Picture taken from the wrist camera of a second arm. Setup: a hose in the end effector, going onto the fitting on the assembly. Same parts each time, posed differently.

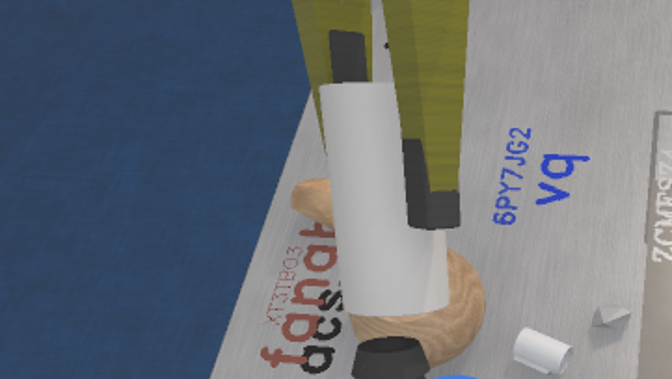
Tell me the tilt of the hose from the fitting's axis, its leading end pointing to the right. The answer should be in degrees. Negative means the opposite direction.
0.3
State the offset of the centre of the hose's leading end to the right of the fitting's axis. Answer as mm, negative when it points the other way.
2.5
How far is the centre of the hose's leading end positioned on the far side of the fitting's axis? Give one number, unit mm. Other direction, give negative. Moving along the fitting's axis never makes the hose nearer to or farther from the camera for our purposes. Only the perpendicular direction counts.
2.0
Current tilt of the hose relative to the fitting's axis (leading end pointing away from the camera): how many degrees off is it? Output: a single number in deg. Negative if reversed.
-1.0

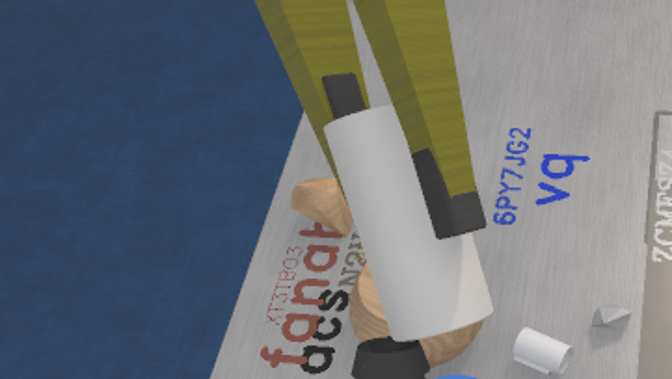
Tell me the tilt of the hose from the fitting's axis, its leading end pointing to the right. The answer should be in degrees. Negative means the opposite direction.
13.2
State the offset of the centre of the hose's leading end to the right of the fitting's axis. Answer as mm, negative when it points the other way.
12.0
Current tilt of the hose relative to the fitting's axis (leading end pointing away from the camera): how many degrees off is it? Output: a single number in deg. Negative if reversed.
-6.4

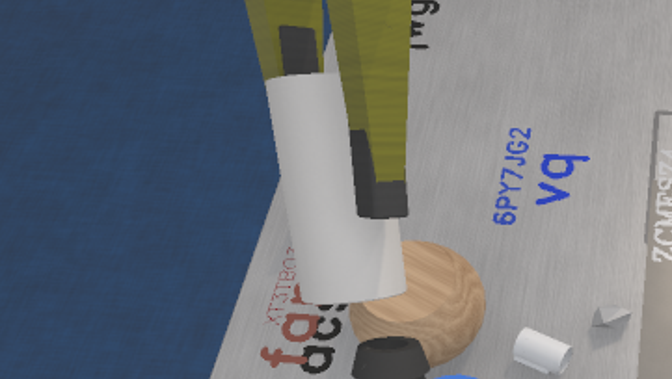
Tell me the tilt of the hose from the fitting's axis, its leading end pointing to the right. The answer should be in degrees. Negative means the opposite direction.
2.6
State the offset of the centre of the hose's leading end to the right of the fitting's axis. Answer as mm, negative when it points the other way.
-6.2
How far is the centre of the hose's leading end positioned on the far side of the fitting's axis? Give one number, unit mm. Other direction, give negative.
8.2
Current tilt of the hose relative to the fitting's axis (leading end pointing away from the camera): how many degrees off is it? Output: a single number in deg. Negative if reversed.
-3.5

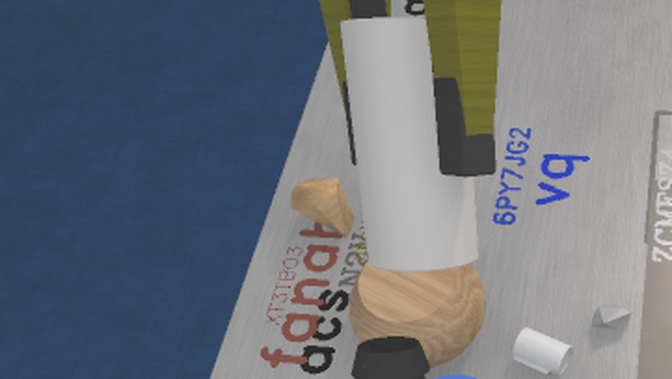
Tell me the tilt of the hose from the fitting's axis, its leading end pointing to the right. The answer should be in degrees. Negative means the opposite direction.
1.3
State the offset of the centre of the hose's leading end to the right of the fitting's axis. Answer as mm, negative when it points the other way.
8.6
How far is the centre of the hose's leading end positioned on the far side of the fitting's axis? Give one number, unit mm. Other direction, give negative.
-3.0
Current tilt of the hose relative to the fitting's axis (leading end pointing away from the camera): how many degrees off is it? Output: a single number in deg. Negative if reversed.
3.0

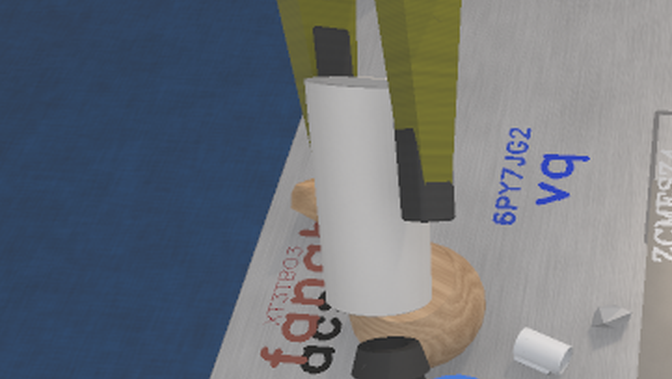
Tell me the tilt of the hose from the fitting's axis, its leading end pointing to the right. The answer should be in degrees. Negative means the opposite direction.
-1.3
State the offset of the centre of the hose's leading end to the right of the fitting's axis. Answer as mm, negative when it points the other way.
-1.1
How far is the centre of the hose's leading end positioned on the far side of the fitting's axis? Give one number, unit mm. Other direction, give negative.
5.6
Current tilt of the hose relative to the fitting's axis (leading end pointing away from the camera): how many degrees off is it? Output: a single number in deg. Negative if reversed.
8.6

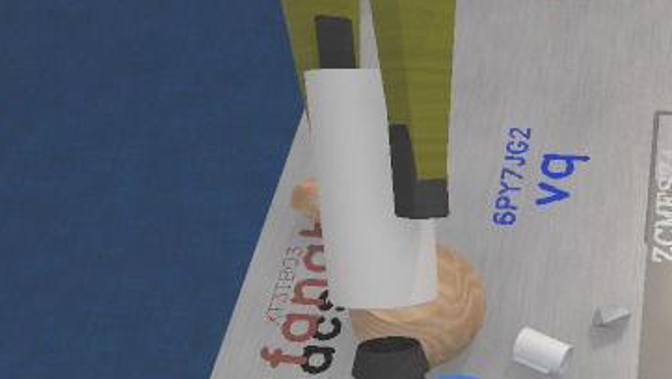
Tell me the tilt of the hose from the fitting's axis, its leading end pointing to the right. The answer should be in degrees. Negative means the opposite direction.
0.0
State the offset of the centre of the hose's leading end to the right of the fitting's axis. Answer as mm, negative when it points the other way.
0.0
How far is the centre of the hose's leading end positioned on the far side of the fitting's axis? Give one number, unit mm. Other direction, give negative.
0.0
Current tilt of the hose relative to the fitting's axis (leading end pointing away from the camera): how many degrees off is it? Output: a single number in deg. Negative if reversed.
0.0

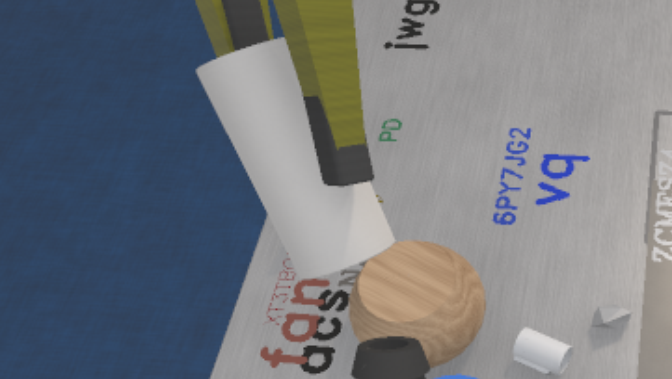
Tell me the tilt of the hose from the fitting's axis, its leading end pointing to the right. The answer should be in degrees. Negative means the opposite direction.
18.9
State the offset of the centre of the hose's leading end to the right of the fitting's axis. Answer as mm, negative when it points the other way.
-6.9
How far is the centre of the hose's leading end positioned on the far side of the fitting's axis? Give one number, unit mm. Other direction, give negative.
13.0
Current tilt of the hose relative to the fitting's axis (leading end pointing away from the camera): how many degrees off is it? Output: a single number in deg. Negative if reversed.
0.9

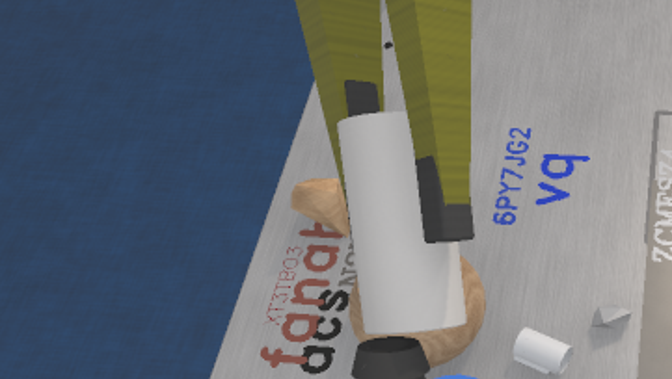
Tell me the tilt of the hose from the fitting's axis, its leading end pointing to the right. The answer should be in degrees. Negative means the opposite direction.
2.4
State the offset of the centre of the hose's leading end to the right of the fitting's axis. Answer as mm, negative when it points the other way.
6.2
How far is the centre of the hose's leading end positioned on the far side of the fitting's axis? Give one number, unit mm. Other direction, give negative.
4.4
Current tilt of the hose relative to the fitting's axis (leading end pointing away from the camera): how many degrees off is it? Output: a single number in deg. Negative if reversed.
-9.9
